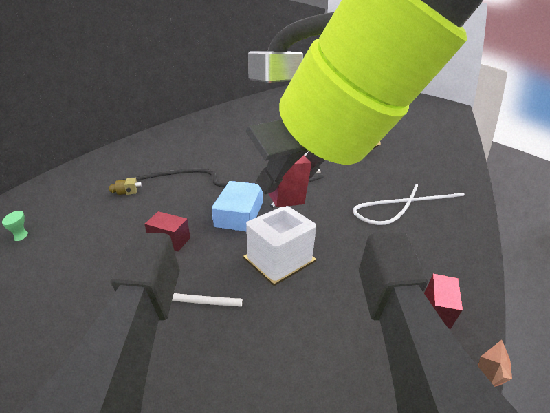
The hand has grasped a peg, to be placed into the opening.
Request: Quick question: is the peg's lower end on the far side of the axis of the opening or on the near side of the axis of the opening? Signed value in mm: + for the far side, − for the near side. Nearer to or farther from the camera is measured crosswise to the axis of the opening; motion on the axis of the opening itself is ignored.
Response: -2.0
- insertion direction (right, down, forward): [-0.01, 0.85, 0.52]
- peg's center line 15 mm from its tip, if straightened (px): (286, 182)
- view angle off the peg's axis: 59 degrees
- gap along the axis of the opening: 26.2 mm
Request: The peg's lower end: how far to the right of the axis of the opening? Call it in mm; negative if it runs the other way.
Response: 1.6
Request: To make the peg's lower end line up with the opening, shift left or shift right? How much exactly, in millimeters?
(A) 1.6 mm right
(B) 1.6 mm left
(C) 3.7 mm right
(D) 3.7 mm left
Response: B
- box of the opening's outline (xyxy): [261, 209, 303, 233]
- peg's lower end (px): (285, 197)
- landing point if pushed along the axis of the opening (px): (284, 222)
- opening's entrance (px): (282, 221)
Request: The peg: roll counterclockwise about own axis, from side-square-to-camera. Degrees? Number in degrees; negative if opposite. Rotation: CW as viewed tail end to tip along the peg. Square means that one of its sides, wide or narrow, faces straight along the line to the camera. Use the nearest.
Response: 24
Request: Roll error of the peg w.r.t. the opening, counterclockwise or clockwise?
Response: clockwise
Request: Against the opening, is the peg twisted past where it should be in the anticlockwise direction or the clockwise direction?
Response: clockwise
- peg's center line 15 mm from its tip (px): (287, 182)
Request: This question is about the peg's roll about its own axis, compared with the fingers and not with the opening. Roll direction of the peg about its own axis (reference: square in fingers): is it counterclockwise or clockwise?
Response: clockwise
